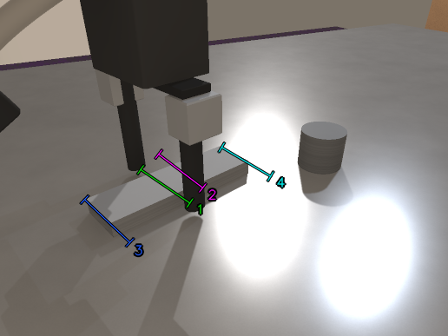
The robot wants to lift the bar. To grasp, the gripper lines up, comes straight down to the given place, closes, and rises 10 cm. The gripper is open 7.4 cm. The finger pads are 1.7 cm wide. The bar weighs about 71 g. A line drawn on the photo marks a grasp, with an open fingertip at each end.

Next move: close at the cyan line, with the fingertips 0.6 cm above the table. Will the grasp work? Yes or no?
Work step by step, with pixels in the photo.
Open fingertips: [221, 147] and [270, 176]
Way in: clear.
The fingers overlap it by 0.8 cm from their tips.
They only catch its edge, so the first finger pushes it aside.
Answer: No
